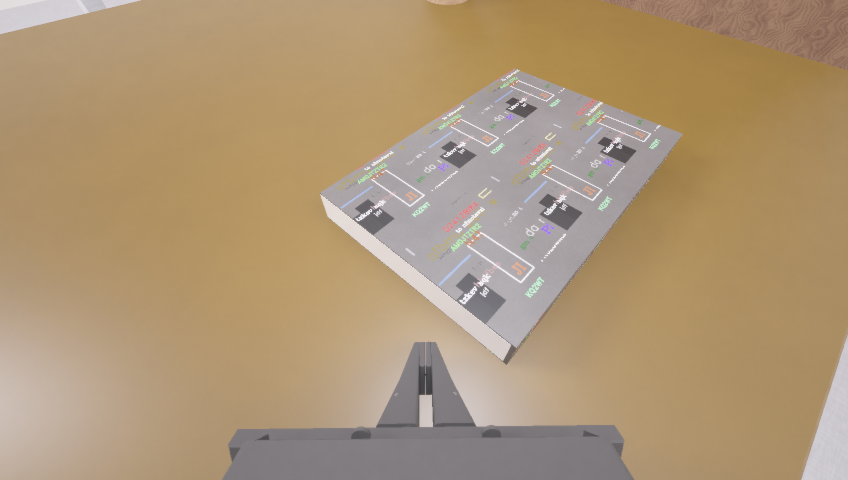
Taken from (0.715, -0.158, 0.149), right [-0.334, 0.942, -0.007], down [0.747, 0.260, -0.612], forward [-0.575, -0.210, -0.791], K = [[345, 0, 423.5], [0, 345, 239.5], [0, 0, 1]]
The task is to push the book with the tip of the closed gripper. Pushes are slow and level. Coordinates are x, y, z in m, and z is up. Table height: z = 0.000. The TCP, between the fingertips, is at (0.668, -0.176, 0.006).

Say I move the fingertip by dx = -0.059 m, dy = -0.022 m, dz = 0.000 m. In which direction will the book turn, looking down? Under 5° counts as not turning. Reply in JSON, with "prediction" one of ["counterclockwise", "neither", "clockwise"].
{"prediction": "clockwise"}
